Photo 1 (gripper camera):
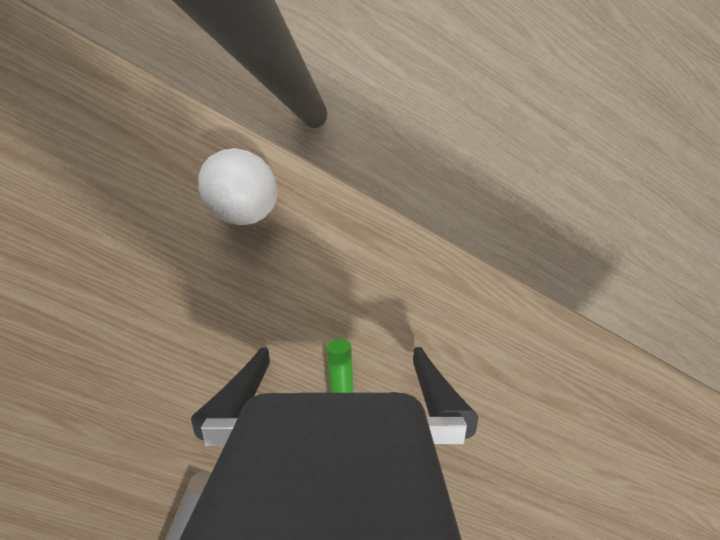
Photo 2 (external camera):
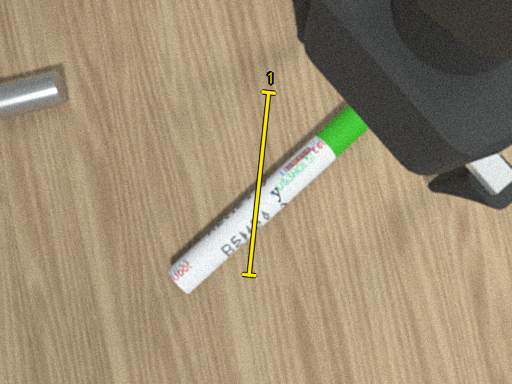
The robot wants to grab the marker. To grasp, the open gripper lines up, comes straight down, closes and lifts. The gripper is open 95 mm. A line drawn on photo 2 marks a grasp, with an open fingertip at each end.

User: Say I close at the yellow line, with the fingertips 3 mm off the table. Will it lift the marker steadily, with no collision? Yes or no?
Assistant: Yes
